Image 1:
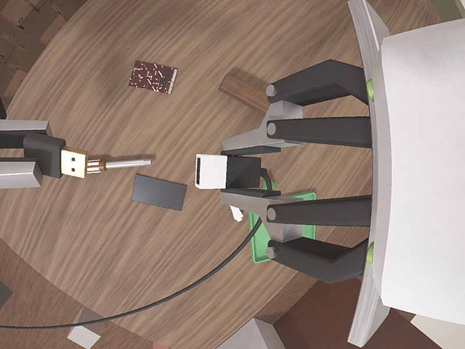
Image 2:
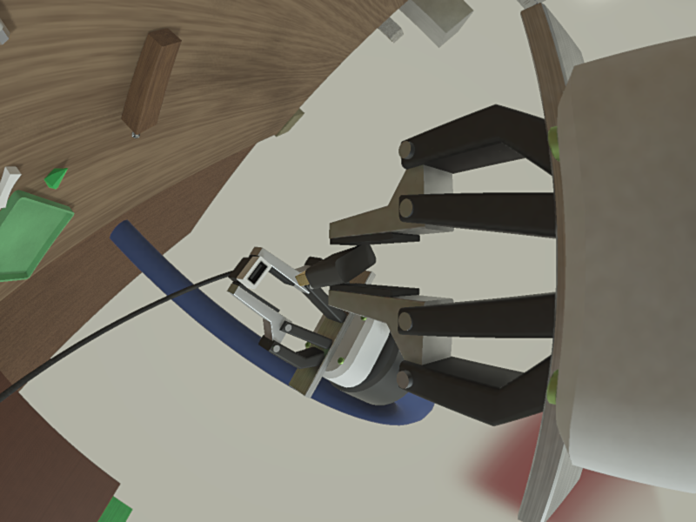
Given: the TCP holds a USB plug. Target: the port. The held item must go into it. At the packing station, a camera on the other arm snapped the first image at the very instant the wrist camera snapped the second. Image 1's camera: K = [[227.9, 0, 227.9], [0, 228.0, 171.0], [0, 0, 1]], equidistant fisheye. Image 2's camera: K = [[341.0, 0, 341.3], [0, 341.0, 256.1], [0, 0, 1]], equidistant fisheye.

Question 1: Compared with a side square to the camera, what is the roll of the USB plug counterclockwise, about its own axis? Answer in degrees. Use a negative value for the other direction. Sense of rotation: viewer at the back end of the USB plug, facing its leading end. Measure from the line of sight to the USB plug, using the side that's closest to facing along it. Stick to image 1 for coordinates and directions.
-32.4
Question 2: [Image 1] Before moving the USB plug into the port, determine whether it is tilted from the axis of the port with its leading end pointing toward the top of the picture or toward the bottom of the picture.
Down
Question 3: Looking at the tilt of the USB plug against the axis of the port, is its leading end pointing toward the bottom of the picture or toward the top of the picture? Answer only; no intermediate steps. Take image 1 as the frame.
Down
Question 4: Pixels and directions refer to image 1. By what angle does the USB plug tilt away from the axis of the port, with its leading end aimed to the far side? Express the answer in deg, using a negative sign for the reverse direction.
-2.4
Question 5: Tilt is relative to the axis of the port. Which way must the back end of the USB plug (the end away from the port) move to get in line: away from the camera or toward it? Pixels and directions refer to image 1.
Toward it
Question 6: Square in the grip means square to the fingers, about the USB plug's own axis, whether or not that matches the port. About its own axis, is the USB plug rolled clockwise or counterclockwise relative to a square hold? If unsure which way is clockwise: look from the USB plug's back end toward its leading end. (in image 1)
Counterclockwise
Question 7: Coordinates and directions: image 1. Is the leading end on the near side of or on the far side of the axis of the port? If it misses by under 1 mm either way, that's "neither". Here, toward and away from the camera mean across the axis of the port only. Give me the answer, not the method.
Near side
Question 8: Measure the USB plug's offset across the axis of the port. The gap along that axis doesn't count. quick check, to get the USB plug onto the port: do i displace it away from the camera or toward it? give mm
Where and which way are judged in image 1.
away from the camera, 2 mm
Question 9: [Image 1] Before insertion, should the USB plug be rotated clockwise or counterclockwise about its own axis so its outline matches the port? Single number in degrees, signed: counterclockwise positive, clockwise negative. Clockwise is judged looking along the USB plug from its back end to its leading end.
+25.9
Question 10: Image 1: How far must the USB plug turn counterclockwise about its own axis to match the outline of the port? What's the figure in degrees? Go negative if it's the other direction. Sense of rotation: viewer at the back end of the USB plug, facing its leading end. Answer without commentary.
+25.9
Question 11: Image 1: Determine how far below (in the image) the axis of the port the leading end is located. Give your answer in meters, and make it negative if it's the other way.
-0.002
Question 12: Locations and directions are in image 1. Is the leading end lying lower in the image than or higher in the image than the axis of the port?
Higher
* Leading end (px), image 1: (86, 164)
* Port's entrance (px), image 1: (198, 171)
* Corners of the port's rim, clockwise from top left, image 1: (197, 157), (200, 158), (199, 184), (196, 183)
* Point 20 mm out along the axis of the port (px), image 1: (157, 170)
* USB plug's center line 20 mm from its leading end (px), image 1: (47, 156)
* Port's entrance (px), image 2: (257, 272)
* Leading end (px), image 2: (308, 275)
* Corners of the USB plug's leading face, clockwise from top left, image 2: (294, 276), (316, 264), (321, 273), (299, 286)
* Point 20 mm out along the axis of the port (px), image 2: (271, 273)
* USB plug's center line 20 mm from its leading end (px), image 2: (336, 267)
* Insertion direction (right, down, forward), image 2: [-0.55, 0.02, 0.83]
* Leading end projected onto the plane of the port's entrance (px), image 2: (262, 271)
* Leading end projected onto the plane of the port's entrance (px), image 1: (199, 166)
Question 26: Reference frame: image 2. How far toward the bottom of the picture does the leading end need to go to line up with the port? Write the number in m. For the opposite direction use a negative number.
+0.001
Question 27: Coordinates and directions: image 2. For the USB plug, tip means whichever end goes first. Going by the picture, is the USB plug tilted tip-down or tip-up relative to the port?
tip-down
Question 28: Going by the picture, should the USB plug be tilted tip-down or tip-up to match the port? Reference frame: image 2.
tip-up
